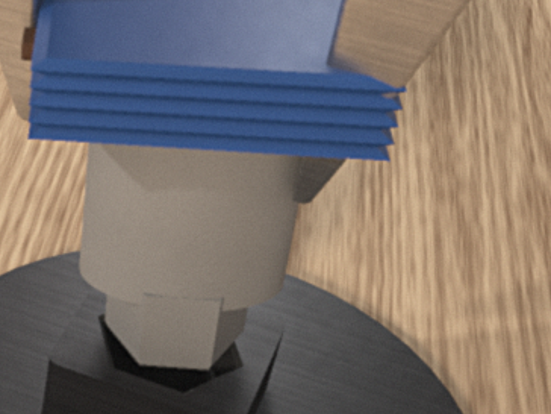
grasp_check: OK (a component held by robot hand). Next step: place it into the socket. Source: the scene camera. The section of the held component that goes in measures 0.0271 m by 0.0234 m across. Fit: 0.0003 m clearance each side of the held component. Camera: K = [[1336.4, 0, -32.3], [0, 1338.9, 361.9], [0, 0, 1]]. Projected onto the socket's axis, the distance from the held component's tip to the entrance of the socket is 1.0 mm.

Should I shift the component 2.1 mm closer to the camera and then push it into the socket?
Not yet. Tilt the component's rear end 4 degrees right, pivoting on its tip. Turn it 18 degrees clockwise, as seen from its rear end. Then make that move, and slide it straight in.
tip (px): [173, 330]
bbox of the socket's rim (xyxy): [104, 298, 235, 386]
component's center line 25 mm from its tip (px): [187, 224]
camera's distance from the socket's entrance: 26.4 cm
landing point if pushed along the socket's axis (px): [172, 334]
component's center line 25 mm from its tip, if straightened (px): [196, 227]
